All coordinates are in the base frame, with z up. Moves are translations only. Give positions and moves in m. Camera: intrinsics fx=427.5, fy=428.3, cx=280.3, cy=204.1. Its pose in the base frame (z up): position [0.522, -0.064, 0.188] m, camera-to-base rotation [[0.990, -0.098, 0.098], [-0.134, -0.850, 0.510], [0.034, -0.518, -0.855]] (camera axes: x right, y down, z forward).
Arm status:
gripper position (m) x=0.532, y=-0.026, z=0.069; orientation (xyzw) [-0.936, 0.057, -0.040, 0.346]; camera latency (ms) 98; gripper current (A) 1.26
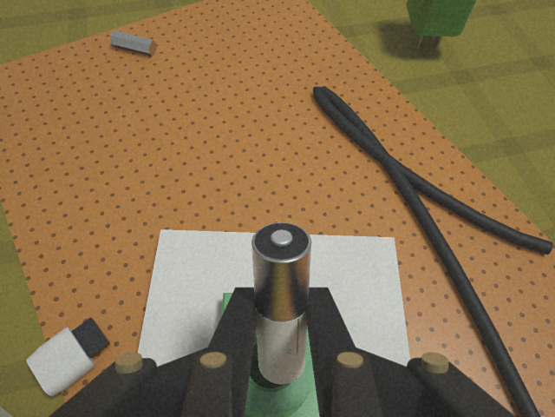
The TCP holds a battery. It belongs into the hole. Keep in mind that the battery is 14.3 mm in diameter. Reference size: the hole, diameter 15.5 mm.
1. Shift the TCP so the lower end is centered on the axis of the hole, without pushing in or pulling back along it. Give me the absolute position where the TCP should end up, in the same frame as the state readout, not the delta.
x=0.529, y=-0.024, z=0.069
